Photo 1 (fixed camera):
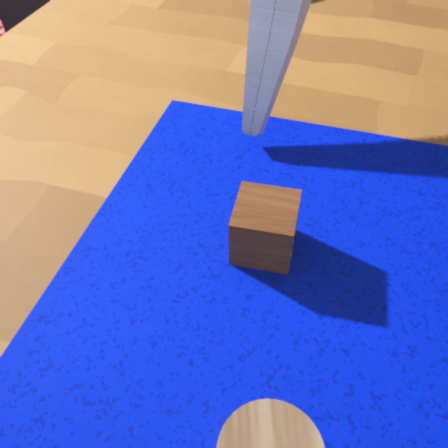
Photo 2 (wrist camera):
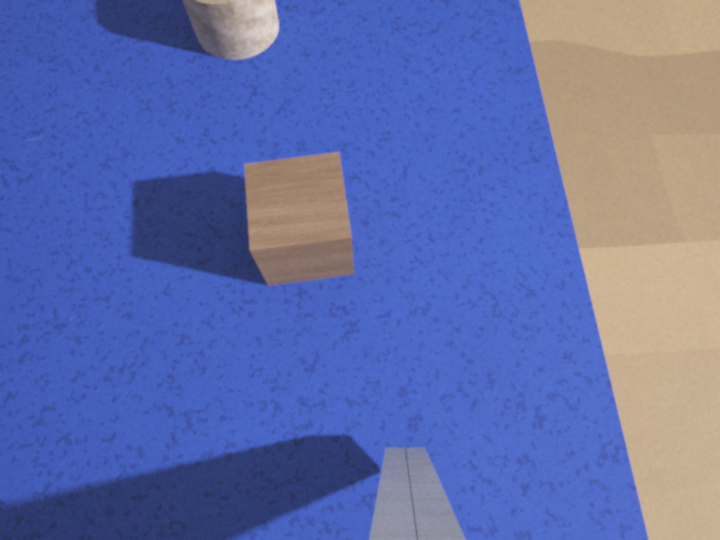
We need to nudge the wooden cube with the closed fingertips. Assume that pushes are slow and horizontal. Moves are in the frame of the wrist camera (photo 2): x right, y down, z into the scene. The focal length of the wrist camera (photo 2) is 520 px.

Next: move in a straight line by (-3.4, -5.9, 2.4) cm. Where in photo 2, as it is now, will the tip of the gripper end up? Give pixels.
(294, 251)

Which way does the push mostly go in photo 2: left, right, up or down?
up

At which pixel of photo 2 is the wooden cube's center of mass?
(302, 221)

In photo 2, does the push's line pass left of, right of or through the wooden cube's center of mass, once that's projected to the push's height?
Left of it

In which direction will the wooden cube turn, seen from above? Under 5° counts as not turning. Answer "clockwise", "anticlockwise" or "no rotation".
clockwise
